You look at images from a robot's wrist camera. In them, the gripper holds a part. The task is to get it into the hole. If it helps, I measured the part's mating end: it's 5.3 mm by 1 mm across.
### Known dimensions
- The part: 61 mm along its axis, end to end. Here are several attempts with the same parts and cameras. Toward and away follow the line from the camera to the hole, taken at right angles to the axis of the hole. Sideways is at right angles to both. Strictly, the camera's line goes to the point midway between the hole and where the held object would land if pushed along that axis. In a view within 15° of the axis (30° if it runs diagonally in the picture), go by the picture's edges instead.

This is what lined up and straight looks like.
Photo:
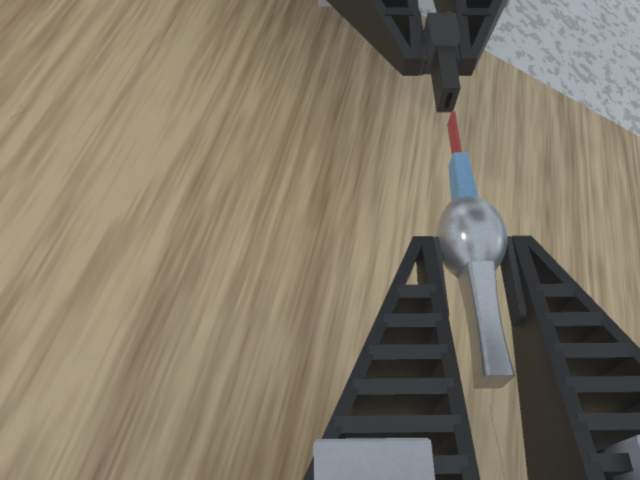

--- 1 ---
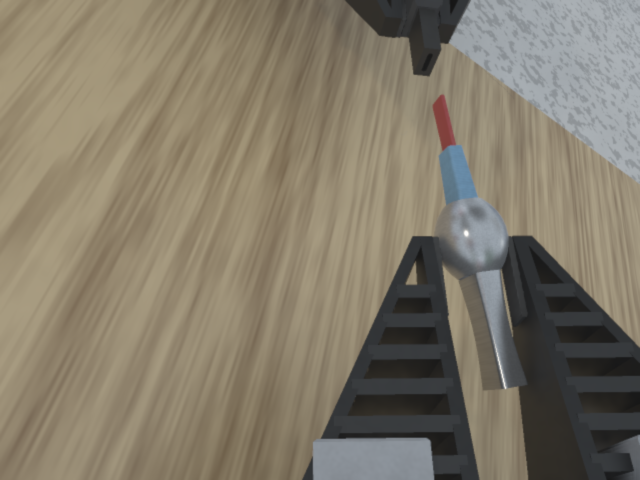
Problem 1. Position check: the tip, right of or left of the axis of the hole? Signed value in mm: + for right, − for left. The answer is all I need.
1.2

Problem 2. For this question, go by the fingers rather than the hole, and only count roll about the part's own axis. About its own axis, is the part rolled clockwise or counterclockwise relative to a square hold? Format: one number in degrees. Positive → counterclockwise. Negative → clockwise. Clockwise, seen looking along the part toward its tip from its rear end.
-10

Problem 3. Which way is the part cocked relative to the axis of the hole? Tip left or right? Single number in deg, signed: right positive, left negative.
-4

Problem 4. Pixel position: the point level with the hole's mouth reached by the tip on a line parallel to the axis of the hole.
x=431, y=58

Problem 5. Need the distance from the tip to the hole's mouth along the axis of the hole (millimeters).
12.4 mm

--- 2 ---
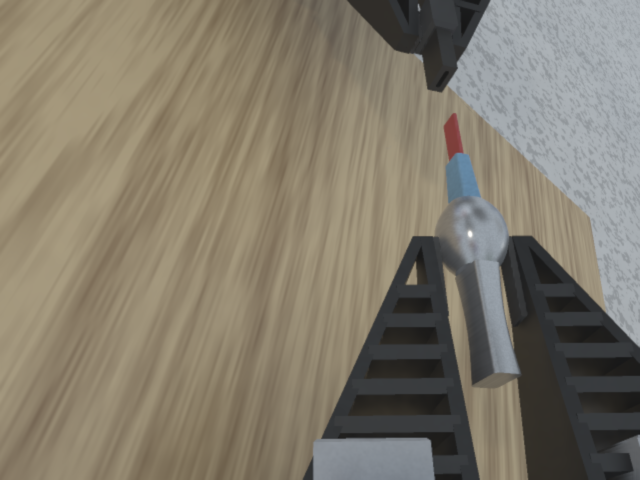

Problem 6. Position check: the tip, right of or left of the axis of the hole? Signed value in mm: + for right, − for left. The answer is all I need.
0.0

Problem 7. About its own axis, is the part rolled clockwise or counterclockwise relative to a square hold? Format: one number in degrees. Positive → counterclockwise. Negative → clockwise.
-16

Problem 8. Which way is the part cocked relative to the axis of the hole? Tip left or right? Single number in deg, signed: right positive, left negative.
0

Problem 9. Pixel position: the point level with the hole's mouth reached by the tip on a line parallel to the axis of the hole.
x=442, y=79

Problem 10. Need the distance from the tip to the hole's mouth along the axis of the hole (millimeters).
12.9 mm

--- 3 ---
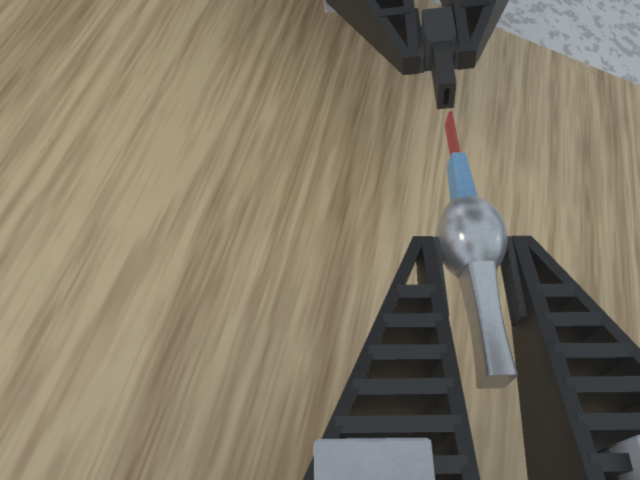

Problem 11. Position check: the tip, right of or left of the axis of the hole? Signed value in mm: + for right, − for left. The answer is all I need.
-0.3

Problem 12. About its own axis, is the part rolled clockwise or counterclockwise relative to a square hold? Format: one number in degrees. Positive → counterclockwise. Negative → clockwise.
0

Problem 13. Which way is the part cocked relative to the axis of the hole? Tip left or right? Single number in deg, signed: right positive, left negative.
-1

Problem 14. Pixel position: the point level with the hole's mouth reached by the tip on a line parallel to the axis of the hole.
x=445, y=102

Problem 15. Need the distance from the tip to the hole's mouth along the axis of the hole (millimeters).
4.8 mm

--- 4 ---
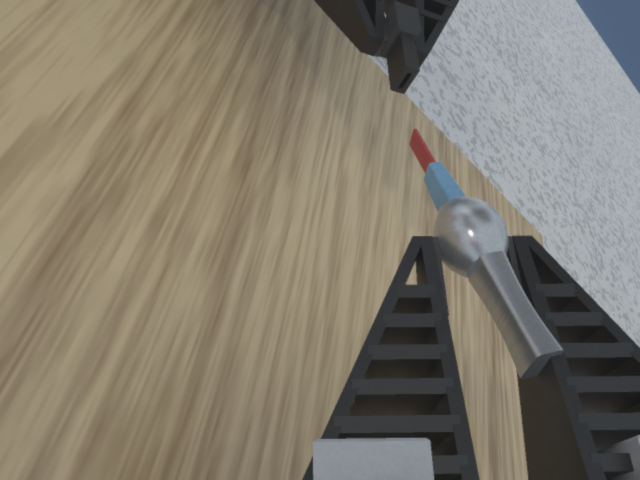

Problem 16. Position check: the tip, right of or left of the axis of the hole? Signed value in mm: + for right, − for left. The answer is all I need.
0.0

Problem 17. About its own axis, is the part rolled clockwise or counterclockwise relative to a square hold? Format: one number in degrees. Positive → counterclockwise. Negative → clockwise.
-4

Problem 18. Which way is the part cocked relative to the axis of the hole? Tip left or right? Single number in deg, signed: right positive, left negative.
-15

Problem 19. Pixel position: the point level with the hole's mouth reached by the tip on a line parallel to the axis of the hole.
x=404, y=80

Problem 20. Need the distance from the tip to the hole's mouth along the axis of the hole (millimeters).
18.8 mm

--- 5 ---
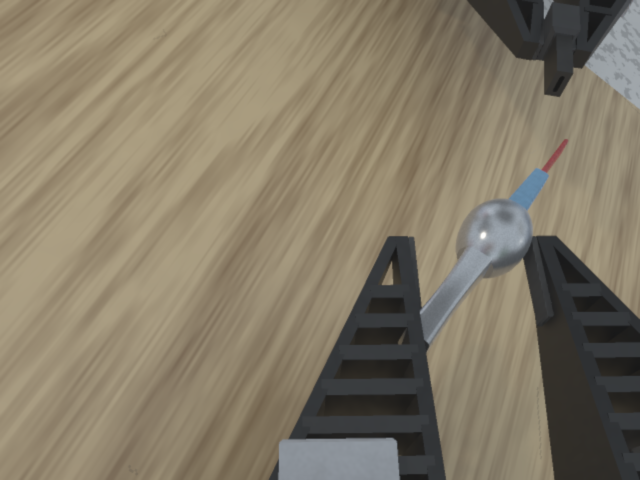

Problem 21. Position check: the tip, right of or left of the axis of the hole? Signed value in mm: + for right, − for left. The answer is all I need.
0.6

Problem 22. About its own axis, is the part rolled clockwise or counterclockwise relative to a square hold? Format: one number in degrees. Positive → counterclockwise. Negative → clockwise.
0

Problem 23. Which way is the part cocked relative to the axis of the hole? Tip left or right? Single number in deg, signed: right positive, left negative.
25

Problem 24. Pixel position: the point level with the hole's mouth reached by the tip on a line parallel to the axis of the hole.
x=560, y=76

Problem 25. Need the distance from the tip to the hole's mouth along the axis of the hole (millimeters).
22.0 mm
